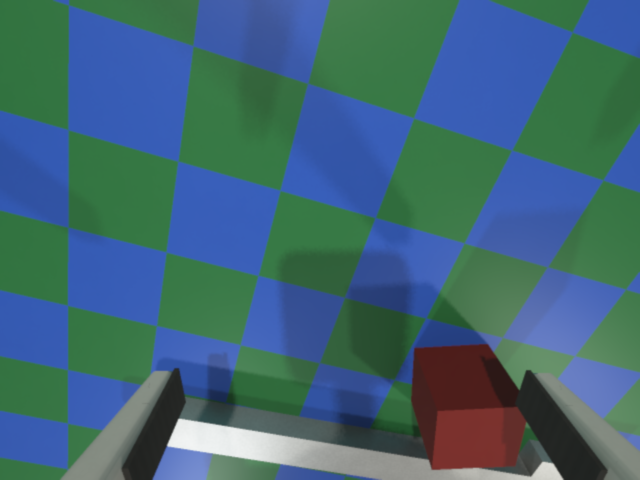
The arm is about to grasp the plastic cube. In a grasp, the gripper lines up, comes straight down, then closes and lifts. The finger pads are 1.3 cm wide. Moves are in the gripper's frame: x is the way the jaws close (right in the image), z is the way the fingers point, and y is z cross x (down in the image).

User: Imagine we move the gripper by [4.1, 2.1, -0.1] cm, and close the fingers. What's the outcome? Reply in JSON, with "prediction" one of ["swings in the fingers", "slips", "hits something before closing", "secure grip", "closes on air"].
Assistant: {"prediction": "closes on air"}

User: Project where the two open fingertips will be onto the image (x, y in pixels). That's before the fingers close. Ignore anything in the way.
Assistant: [329, 438] and [639, 440]

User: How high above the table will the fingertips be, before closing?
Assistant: 3.5 cm

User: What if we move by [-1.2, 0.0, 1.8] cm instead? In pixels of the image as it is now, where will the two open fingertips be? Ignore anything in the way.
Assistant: [166, 341] and [453, 343]

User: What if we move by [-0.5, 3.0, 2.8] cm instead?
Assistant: [207, 385] and [447, 387]

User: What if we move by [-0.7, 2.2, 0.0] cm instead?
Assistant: [172, 437] and [480, 438]

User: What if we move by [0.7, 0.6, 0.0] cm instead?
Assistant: [210, 399] and [538, 401]
